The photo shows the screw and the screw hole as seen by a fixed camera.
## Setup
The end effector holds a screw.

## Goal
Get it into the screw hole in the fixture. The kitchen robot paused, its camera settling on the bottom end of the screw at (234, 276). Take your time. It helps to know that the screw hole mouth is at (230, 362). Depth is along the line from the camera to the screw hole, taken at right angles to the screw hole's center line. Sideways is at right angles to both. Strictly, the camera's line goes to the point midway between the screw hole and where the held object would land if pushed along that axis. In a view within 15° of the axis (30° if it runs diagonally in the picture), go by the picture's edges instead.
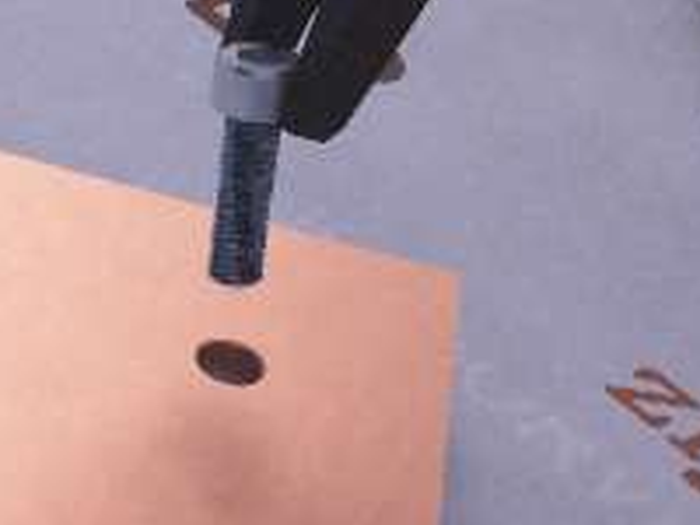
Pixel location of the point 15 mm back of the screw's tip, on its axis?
(253, 121)

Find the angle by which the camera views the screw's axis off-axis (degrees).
64

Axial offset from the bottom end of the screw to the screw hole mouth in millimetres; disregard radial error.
9 mm

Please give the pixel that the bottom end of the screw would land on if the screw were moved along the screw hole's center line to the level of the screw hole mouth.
(210, 354)

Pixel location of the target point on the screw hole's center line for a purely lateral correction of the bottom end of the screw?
(254, 284)

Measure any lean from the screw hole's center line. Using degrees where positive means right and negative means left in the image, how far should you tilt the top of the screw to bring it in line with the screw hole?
9°

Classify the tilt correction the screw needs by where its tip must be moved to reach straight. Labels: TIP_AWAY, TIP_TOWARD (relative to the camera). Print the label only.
TIP_AWAY

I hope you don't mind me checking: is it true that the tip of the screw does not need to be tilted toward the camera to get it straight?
Yes

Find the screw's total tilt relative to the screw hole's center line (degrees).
13
